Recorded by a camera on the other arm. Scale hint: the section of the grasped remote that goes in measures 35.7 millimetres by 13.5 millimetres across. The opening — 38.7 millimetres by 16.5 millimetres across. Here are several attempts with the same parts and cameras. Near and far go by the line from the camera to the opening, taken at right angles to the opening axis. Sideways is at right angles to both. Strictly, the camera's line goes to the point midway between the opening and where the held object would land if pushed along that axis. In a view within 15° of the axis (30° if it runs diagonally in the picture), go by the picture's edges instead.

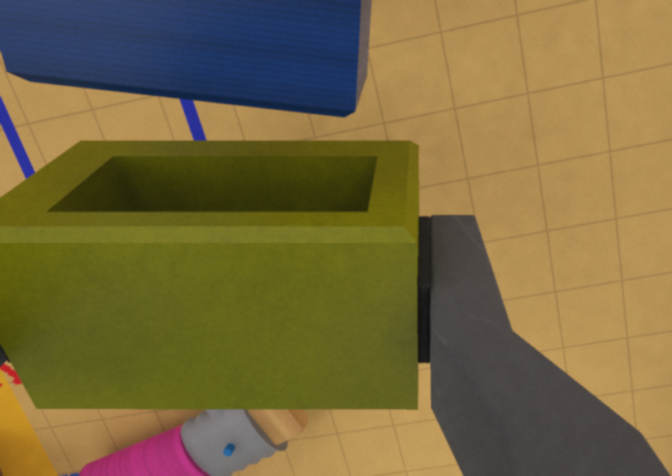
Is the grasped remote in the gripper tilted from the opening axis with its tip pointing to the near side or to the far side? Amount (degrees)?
Far side, 3°
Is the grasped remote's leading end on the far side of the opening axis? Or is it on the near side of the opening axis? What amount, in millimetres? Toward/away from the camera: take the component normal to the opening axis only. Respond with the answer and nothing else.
Near side, 2.6 mm
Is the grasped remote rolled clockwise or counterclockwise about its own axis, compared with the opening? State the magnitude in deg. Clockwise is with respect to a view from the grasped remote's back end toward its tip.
0°
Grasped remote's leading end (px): [207, 84]

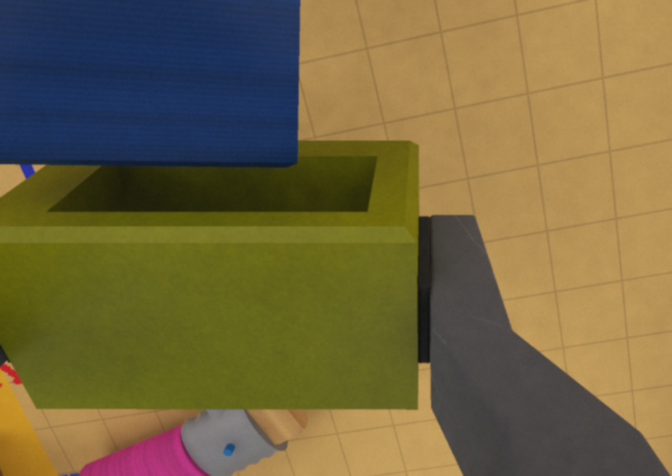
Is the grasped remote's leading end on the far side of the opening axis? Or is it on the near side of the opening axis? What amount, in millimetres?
Far side, 4.3 mm
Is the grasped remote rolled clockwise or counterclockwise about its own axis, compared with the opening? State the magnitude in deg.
Counterclockwise, 15°
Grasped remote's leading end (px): [152, 147]

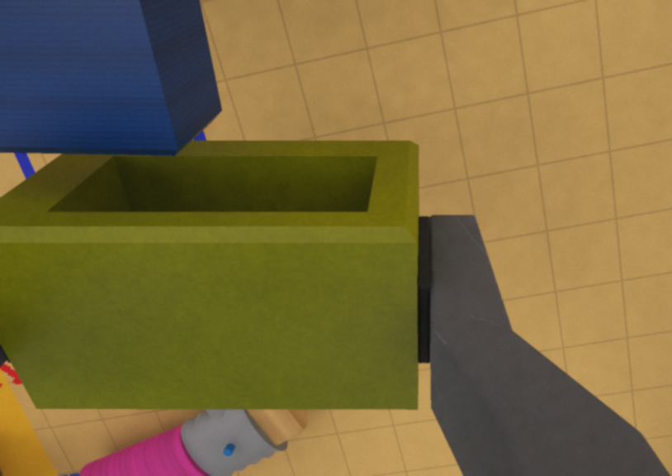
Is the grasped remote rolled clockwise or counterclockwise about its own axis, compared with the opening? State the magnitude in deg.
Clockwise, 3°
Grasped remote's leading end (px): [66, 136]

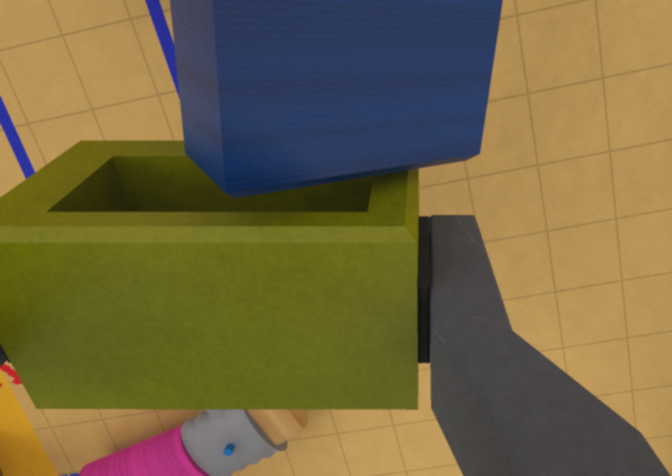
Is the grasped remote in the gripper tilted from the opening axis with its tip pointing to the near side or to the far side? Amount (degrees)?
Near side, 4°
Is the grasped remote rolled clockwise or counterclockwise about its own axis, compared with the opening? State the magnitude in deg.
Counterclockwise, 37°
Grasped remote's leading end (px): [344, 162]

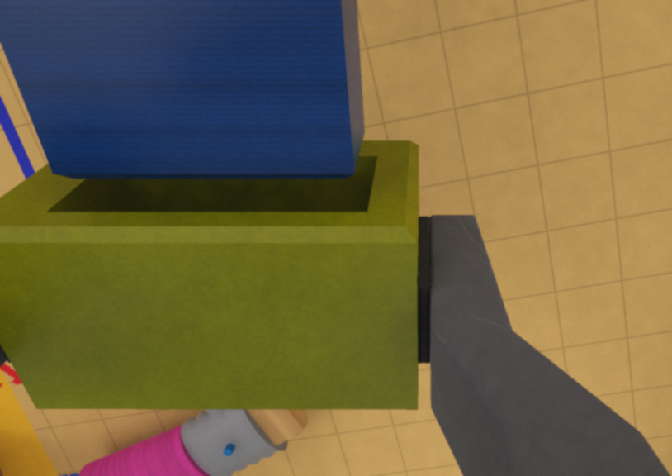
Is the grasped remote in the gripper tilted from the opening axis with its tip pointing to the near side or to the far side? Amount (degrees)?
0°
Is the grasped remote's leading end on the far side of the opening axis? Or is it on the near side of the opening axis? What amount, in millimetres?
0.0 mm
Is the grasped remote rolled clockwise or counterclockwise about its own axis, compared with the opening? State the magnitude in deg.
0°
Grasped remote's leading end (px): [223, 160]

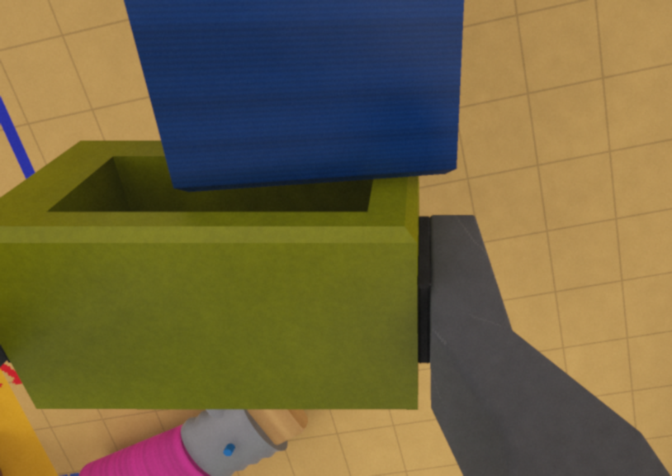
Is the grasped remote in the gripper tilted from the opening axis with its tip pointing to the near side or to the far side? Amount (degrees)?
0°
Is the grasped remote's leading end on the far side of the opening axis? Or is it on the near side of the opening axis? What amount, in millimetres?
Far side, 0.9 mm
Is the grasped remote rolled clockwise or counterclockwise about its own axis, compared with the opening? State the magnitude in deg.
Counterclockwise, 10°
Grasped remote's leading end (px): [320, 165]

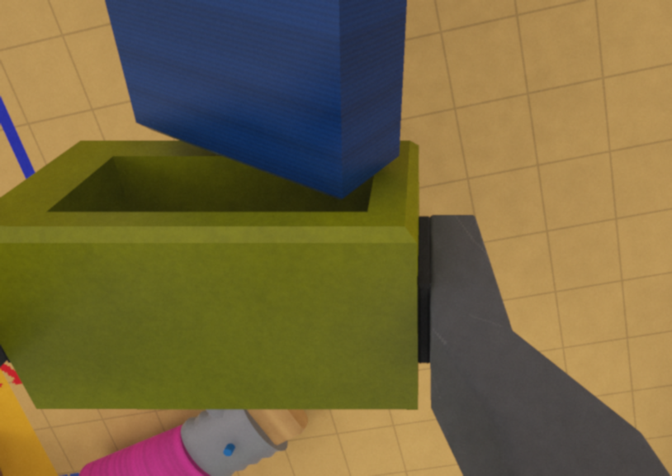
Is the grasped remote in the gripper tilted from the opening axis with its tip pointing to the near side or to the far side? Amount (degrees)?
Far side, 5°
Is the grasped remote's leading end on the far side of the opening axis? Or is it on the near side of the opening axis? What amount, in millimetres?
Far side, 5.5 mm
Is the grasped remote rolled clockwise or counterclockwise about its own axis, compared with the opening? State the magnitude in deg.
Clockwise, 28°
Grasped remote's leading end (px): [266, 147]

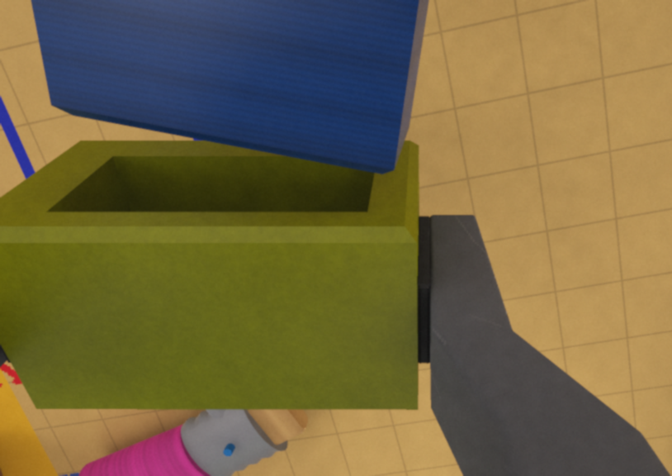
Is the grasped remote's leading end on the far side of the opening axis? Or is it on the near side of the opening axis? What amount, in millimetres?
Near side, 7.7 mm
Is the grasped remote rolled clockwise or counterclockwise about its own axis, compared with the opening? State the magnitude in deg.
Clockwise, 5°
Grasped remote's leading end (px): [247, 127]
